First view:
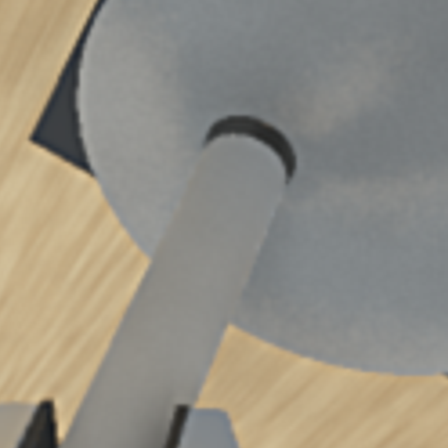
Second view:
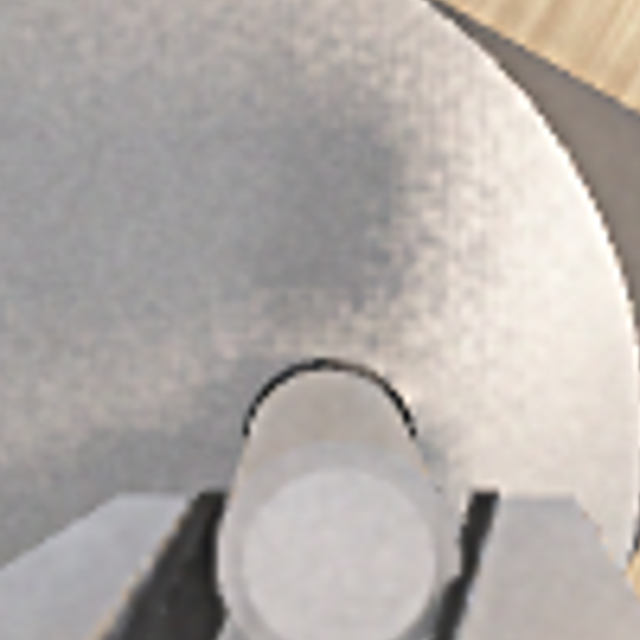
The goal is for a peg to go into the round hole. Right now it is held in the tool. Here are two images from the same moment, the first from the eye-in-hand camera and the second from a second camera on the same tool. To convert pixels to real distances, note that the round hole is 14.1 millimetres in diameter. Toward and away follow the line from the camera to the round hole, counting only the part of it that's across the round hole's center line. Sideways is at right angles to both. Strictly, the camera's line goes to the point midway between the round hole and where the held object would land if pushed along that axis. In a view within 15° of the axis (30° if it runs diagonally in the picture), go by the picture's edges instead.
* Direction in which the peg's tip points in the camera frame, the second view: [-0.18, -0.15, 0.97]
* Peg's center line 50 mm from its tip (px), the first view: (136, 410)
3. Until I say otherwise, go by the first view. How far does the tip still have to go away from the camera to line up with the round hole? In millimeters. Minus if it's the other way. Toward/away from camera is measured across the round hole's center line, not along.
+0.1
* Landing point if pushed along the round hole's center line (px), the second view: (328, 444)
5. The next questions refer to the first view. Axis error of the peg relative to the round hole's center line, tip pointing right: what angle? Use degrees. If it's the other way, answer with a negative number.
+0.2
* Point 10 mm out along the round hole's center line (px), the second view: (330, 455)
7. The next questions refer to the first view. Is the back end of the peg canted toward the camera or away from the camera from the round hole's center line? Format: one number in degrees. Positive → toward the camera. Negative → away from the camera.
-0.1
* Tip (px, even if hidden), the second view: (328, 447)
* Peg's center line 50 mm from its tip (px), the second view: (335, 520)
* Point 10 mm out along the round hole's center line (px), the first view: (232, 195)
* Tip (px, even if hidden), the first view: (246, 164)
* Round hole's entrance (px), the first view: (250, 154)
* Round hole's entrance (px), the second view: (329, 444)
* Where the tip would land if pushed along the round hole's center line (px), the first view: (251, 154)
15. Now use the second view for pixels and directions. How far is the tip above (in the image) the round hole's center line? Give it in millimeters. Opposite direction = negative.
0.0
